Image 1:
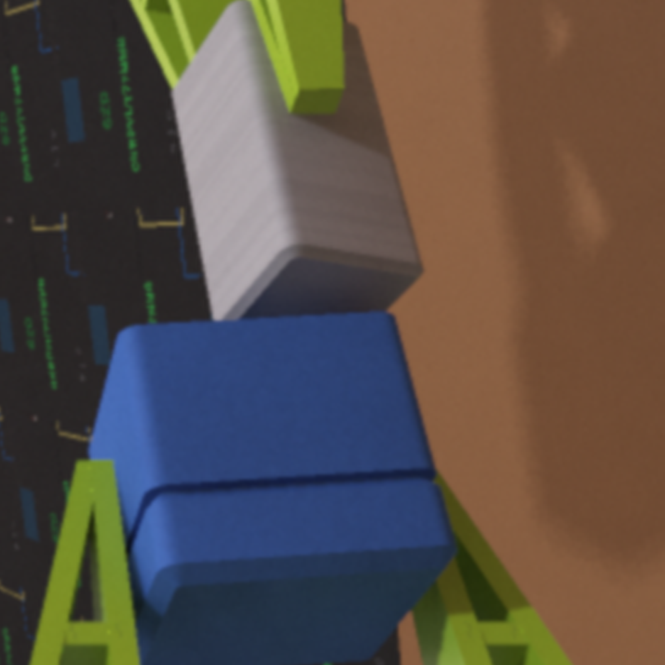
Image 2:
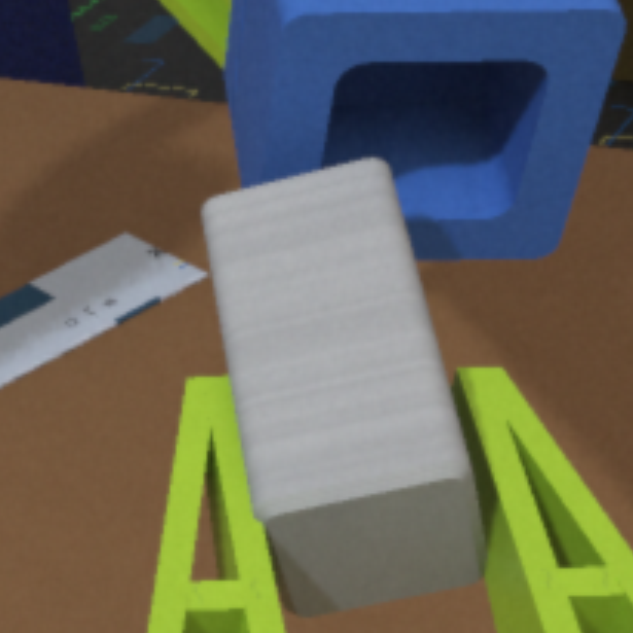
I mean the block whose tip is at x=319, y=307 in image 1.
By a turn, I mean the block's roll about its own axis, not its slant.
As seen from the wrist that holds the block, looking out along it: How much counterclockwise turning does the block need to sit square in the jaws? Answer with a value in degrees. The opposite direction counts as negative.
-17
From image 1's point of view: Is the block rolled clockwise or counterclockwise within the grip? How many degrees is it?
17 degrees clockwise
